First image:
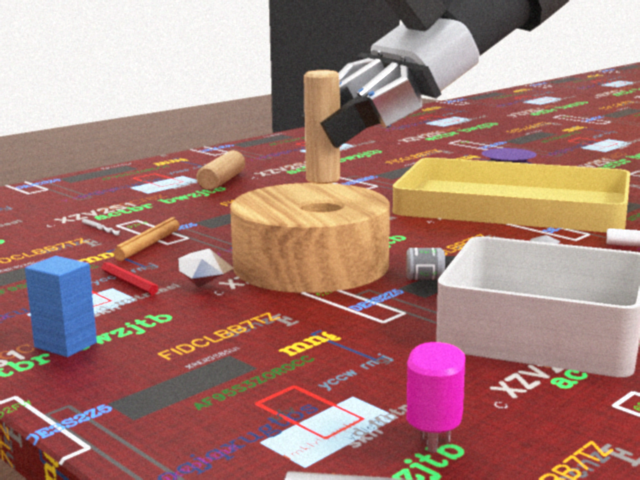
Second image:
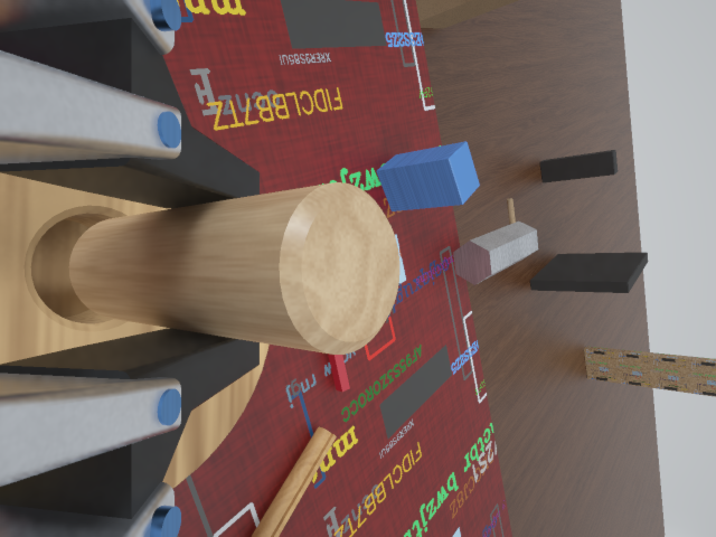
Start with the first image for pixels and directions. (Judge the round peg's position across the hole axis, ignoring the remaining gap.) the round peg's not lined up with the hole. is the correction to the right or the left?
to the left
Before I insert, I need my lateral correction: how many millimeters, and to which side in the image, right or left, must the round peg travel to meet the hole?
1.4 mm, left
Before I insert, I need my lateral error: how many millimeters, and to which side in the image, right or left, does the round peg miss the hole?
1.4 mm, right
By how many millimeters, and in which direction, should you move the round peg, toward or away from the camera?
0.6 mm toward the camera
